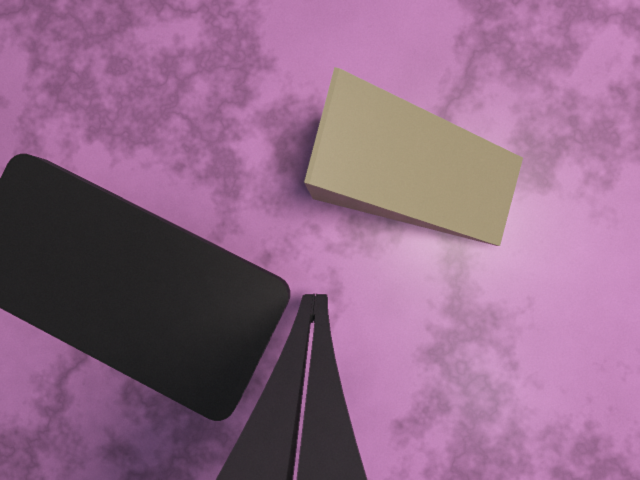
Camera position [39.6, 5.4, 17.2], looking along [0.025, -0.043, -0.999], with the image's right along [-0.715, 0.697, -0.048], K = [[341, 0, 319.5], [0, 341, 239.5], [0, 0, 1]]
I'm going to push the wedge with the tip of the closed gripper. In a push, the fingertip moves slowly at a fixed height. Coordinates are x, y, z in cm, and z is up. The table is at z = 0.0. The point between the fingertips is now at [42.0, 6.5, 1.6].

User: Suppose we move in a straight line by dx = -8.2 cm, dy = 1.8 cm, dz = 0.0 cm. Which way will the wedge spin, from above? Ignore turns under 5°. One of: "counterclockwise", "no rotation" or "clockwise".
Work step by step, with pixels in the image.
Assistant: The push goes from [315, 297] to [472, 200].
In the image, it goes mostly right.
The center of mass is at [393, 165].
The push's line passes below the center of mass.
Pushing right, below the center of mass, turns it counterclockwise.
Answer: counterclockwise
